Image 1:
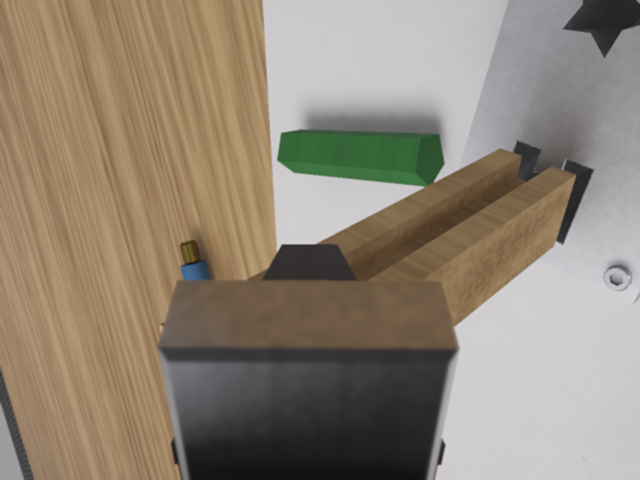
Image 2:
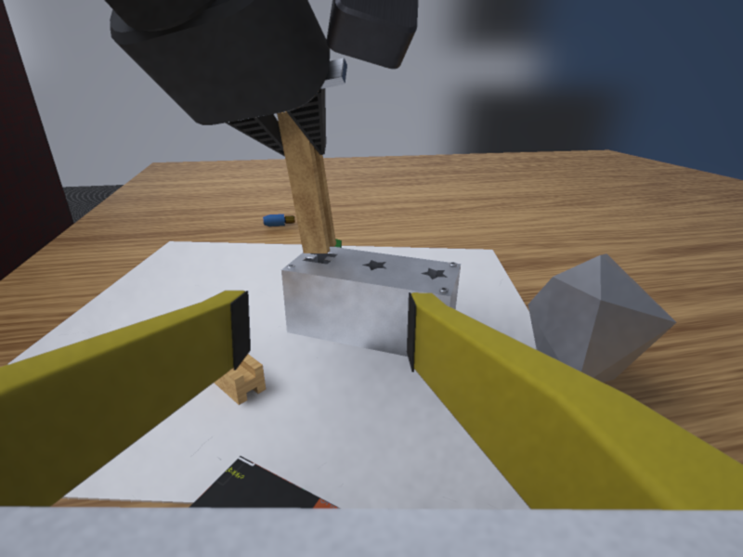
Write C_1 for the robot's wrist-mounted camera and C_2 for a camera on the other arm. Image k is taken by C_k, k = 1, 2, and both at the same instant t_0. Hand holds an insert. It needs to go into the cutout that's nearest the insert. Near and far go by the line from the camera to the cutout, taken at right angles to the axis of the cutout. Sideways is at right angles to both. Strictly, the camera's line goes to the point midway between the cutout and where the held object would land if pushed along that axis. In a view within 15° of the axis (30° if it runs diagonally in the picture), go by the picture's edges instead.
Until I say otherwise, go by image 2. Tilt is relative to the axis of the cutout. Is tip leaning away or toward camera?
toward
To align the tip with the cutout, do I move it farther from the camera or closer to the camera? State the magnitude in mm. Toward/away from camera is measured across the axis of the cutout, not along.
0 mm
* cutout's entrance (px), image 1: (539, 192)
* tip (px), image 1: (527, 197)
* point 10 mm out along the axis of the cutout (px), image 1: (522, 199)
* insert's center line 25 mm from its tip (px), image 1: (475, 230)
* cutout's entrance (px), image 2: (320, 257)
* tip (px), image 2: (320, 248)
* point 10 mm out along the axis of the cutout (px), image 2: (319, 245)
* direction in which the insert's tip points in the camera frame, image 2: [0.11, 0.91, 0.41]
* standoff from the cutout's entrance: 7 mm
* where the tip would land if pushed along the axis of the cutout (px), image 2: (320, 257)
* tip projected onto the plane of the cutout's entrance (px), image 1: (539, 191)
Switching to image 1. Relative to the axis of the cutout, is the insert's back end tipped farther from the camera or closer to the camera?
farther
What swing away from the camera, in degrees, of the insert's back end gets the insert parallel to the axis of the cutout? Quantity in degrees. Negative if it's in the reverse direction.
-5
